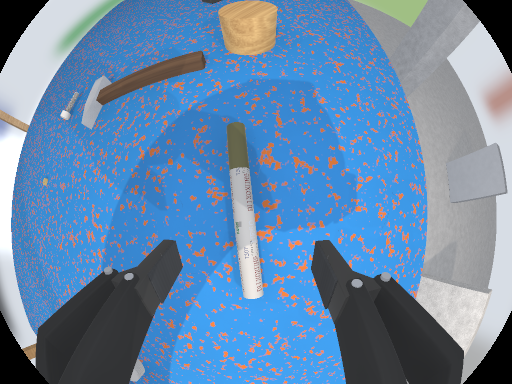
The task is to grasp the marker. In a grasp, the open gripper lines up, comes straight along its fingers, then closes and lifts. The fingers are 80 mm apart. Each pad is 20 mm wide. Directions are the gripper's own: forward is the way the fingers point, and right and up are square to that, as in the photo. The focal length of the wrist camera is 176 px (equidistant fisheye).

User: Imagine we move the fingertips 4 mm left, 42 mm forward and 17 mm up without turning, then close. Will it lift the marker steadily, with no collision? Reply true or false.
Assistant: true

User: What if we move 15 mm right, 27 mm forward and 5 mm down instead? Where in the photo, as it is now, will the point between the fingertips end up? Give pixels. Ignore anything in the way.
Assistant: [268, 239]

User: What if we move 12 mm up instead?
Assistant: [242, 241]
